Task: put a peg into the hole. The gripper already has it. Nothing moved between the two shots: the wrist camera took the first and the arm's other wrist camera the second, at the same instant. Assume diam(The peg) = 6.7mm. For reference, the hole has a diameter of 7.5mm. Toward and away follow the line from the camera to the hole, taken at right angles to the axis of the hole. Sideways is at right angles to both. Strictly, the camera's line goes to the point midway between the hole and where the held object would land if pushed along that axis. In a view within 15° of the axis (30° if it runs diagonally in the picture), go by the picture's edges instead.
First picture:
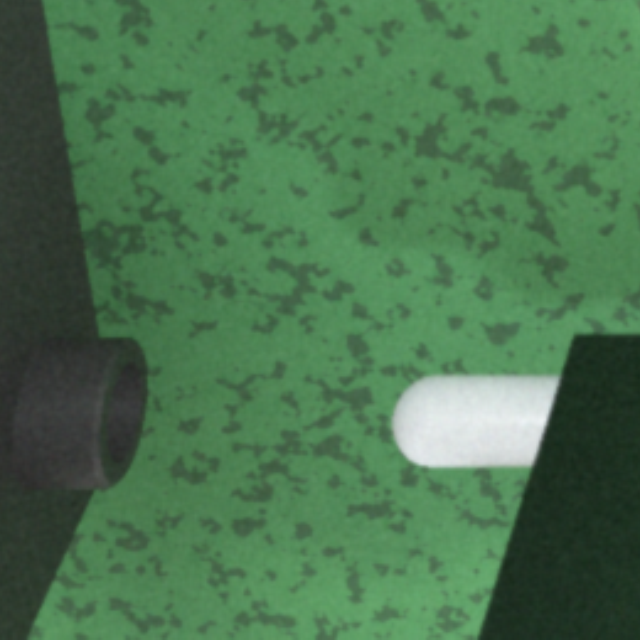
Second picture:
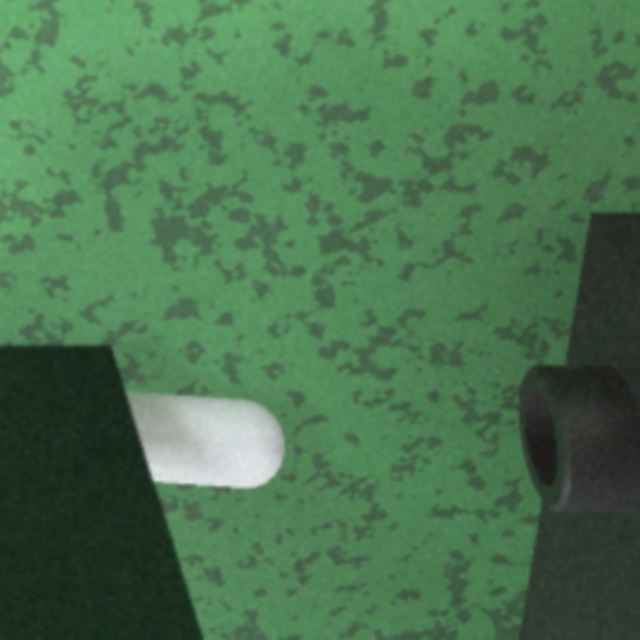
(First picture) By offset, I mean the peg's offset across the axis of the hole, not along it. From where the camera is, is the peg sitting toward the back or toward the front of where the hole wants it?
front

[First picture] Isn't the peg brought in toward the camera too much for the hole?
Yes

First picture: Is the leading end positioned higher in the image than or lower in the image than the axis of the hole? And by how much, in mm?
0.6 mm lower

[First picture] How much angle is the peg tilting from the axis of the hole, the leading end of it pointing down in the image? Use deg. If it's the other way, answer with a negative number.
0

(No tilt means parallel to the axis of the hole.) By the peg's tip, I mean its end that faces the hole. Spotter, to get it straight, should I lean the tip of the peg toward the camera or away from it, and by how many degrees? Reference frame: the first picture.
Away from the camera, 3°

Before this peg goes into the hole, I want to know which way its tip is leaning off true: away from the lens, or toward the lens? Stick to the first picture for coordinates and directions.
Toward the lens
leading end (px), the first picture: (393, 420)
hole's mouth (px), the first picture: (124, 411)
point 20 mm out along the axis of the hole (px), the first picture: (369, 411)
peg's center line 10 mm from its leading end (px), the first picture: (517, 419)
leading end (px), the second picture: (283, 445)
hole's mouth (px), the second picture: (540, 436)
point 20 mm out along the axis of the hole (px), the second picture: (306, 436)
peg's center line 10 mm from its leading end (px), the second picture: (165, 437)
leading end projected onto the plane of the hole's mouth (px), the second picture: (544, 445)
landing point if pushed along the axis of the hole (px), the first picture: (120, 420)

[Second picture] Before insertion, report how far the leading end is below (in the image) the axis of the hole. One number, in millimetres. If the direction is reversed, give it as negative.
0.7

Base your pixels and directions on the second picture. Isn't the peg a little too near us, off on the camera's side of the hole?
Yes

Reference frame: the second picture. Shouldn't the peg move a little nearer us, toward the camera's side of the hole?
No

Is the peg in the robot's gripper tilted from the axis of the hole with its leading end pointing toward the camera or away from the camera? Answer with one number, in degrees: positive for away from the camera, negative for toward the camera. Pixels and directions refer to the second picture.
0
